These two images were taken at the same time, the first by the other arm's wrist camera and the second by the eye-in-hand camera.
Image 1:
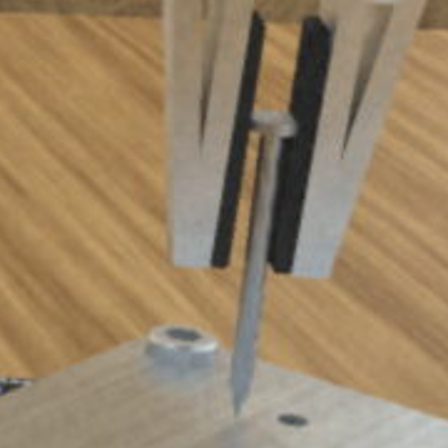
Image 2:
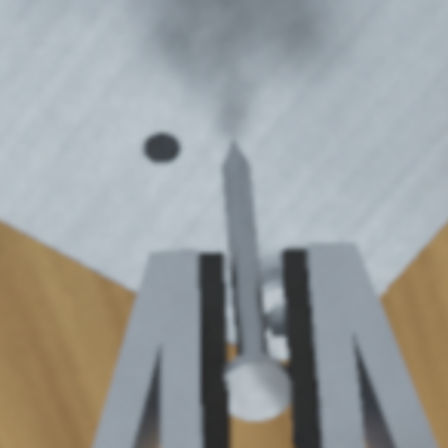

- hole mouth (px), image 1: x=292, y=420
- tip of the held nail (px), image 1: x=236, y=414
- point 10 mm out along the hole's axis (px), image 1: x=310, y=312
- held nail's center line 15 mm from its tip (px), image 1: x=257, y=250
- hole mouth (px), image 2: x=161, y=148
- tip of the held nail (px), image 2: x=233, y=142
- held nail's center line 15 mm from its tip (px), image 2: x=245, y=274
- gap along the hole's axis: 0.2 mm
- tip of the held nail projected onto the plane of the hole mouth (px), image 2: x=233, y=141
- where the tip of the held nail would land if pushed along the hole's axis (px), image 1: x=236, y=416
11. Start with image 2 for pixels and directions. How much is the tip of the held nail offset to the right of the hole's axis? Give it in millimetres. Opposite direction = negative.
4.9
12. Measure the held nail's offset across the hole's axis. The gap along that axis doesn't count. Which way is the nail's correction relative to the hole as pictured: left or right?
Left
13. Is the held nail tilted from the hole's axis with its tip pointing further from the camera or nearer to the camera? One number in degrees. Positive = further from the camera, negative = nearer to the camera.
0
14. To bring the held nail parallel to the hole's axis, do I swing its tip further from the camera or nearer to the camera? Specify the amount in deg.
0°
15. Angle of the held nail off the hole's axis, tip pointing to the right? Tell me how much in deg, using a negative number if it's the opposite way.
-2
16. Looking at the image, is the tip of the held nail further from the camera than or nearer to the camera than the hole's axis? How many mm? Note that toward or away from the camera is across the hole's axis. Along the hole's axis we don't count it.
0.5 mm nearer
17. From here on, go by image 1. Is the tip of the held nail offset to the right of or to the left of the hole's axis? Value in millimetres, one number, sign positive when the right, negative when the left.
-4.8
